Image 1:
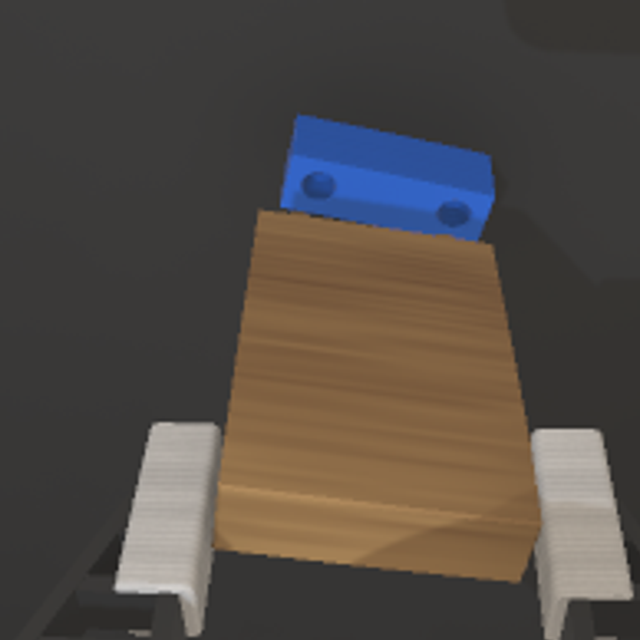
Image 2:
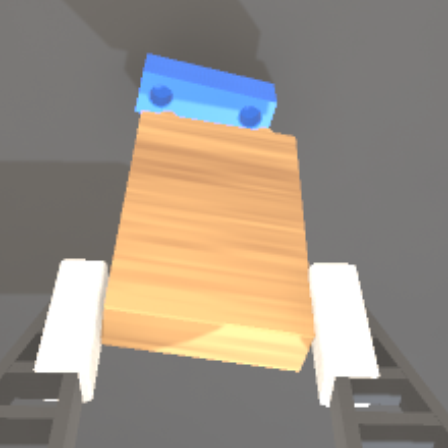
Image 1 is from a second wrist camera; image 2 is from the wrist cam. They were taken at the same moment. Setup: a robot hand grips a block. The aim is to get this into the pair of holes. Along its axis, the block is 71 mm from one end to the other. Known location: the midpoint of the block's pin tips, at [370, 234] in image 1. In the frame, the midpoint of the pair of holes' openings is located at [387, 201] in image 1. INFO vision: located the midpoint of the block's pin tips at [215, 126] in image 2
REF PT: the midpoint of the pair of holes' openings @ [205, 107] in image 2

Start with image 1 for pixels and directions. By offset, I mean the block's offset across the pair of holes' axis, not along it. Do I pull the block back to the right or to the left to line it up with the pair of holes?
right

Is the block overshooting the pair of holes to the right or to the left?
left

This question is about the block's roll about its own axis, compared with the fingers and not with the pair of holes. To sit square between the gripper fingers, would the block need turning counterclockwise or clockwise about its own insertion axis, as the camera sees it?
Counterclockwise

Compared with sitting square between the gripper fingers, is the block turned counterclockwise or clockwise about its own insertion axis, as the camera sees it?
Clockwise

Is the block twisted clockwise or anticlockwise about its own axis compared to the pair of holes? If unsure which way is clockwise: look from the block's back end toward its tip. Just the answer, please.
anticlockwise

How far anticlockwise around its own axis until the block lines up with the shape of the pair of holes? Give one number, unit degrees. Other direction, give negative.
-4

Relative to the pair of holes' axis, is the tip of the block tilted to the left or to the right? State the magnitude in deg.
left, 1°

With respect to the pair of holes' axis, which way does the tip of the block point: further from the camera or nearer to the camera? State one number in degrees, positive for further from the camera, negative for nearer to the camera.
8

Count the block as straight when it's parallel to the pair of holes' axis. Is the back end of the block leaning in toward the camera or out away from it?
toward
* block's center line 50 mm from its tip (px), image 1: [374, 422]
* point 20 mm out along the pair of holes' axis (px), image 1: [386, 272]
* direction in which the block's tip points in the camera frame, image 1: [-0.01, -0.63, 0.77]
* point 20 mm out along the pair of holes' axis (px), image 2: [204, 140]
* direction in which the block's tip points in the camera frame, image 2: [0.04, -0.69, 0.73]
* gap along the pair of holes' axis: 10.6 mm
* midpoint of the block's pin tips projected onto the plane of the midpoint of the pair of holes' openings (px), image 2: [215, 109]
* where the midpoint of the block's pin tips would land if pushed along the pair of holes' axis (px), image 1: [371, 198]

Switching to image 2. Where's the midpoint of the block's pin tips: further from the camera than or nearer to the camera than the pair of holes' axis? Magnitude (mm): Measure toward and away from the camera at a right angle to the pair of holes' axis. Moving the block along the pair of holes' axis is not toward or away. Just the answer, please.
further, 0.7 mm
